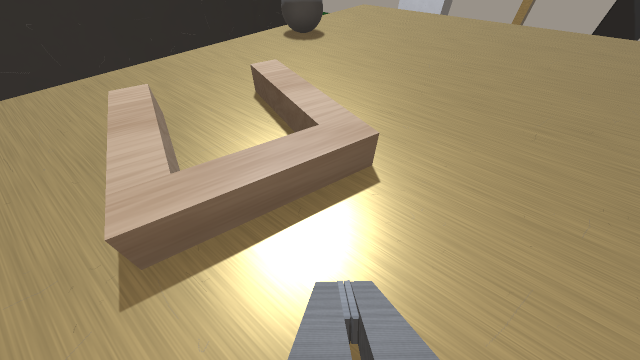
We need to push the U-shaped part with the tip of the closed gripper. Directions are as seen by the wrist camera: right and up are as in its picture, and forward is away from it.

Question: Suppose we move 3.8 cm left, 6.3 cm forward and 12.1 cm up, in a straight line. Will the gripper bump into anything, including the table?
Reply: No

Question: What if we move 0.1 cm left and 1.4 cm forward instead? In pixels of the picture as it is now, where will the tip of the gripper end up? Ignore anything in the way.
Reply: (336, 275)

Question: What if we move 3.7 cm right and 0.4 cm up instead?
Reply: (441, 279)
